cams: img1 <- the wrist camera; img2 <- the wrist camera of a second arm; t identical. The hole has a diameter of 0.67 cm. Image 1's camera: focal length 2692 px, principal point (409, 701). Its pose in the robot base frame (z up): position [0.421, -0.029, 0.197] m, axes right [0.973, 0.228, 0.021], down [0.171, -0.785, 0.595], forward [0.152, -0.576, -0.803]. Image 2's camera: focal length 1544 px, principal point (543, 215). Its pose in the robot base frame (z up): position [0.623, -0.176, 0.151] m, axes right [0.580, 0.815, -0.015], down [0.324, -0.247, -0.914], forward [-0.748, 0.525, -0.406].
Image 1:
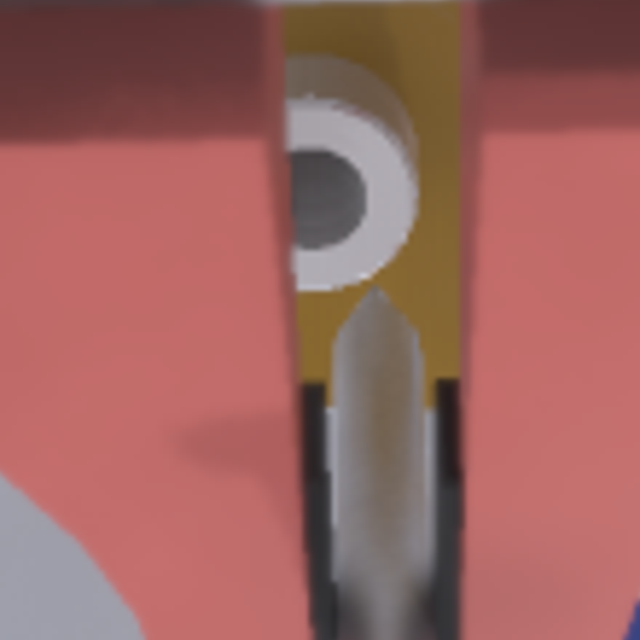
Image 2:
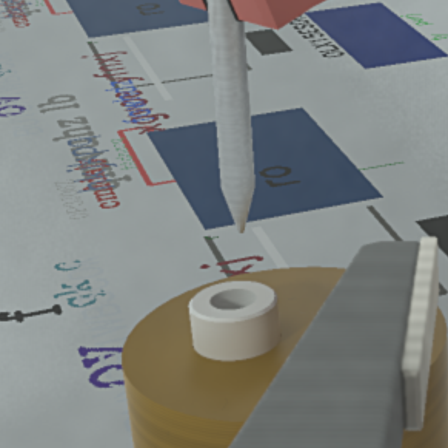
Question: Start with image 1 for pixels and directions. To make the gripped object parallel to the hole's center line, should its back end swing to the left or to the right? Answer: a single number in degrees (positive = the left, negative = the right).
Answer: 0

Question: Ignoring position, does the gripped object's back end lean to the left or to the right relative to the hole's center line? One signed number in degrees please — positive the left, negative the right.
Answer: 0

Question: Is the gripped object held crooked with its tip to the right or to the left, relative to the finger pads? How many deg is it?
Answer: 0 degrees

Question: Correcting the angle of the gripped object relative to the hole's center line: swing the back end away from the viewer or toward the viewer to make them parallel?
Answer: away

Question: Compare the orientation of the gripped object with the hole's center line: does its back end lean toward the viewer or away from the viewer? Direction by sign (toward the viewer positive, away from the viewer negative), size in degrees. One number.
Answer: +2

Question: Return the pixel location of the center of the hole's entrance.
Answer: (311, 199)

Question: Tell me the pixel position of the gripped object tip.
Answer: (375, 291)

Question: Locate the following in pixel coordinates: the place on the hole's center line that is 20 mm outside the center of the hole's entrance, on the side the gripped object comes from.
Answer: (308, 365)

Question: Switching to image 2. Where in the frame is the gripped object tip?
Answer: (241, 232)

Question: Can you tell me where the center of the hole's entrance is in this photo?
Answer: (233, 299)

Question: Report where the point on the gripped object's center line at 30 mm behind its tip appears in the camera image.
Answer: (226, 23)

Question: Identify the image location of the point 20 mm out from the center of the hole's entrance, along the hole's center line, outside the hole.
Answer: (219, 170)

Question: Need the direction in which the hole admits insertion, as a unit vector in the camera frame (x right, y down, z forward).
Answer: [0.01, 0.91, 0.41]

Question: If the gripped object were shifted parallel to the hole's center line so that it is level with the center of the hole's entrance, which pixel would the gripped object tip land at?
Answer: (249, 306)

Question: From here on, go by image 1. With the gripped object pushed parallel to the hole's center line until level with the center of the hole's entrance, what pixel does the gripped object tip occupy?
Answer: (373, 199)

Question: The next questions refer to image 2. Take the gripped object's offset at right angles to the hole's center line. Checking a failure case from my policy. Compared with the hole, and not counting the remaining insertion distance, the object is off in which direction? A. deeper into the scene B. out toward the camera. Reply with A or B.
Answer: B

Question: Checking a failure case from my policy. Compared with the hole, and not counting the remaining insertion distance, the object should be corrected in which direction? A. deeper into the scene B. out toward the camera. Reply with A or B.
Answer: A
